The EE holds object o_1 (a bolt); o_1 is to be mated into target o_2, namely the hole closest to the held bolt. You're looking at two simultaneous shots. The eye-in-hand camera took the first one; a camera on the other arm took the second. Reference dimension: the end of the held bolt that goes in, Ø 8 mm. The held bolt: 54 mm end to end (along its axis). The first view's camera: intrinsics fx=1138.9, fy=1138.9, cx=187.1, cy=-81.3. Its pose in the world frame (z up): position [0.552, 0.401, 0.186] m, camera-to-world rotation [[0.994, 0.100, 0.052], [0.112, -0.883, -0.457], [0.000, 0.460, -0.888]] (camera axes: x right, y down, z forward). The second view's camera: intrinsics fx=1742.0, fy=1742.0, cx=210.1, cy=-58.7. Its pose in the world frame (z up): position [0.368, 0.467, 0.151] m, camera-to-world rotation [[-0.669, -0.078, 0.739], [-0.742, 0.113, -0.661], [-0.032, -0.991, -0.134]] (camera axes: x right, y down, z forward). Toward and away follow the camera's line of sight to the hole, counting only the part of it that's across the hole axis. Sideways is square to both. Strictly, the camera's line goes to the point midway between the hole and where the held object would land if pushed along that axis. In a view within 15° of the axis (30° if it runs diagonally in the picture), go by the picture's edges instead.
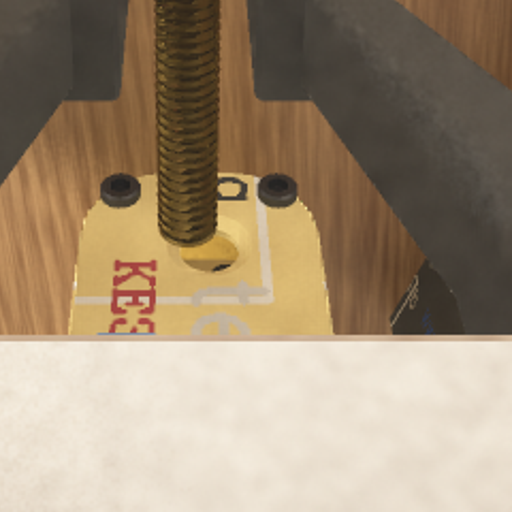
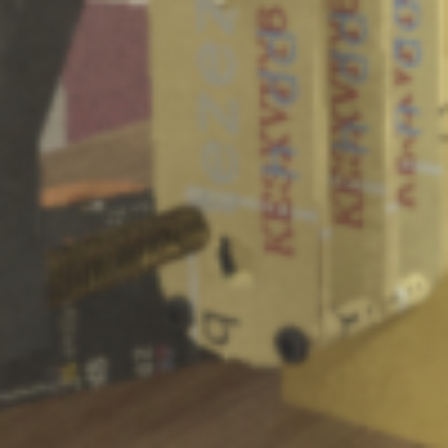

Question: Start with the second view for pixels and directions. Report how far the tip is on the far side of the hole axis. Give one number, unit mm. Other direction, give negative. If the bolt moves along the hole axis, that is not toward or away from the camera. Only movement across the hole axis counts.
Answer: -7
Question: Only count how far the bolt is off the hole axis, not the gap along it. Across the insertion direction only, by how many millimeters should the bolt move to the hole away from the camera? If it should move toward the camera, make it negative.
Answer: +7 mm
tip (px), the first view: (187, 228)
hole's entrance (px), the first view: (209, 244)
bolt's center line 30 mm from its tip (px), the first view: (187, 36)
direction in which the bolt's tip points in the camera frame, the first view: [0.00, 0.89, 0.46]
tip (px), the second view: (192, 227)
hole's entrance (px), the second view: (228, 262)
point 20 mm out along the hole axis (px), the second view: (141, 296)
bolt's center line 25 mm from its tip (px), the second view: (75, 269)
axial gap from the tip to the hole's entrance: 12 mm
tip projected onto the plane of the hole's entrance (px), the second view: (241, 209)
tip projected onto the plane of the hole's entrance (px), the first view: (187, 292)
